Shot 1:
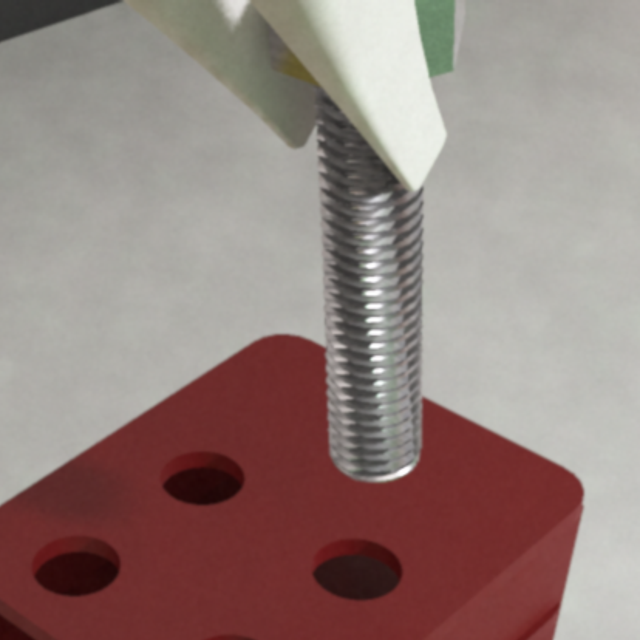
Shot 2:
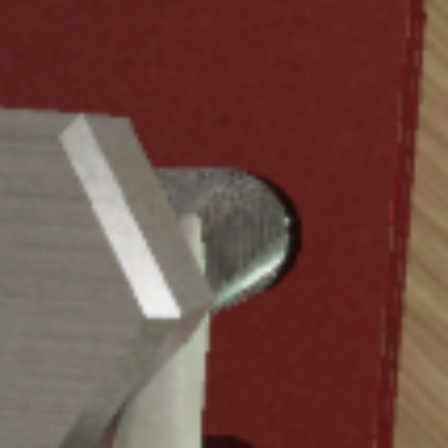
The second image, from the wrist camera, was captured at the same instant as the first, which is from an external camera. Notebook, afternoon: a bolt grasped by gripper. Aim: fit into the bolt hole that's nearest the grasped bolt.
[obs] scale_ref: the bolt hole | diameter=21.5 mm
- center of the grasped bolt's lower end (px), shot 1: (375, 454)
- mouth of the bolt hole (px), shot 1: (356, 568)
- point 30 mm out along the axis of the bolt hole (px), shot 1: (366, 471)
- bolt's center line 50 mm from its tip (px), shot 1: (372, 267)
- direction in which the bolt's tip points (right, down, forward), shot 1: [0.14, 0.69, 0.71]
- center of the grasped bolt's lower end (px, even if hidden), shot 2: (224, 234)
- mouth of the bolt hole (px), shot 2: (239, 234)
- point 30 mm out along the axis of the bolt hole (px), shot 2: (211, 221)
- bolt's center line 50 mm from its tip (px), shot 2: (144, 254)
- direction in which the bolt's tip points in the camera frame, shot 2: [0.04, -0.04, 1.00]
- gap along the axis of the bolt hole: 38.2 mm
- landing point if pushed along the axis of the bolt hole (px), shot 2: (258, 249)
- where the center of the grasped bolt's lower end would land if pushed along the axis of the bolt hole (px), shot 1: (361, 580)
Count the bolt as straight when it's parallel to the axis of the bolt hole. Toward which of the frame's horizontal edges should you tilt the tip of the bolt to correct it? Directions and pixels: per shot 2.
Toward the bottom edge
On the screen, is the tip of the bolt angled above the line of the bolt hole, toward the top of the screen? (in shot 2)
Yes
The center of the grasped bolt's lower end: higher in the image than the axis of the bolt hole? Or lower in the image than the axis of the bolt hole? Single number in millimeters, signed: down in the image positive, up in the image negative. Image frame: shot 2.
2.6
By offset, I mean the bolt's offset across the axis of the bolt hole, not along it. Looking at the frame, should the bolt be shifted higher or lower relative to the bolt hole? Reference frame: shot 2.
Higher
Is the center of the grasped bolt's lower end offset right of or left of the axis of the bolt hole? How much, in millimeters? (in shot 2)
right, 3.2 mm
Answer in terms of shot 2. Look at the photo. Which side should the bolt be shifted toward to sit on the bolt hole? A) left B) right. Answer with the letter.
A
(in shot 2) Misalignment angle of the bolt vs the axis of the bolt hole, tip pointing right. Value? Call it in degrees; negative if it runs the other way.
2
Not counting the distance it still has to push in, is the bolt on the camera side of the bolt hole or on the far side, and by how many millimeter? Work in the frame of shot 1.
On the camera side, 3.9 mm.
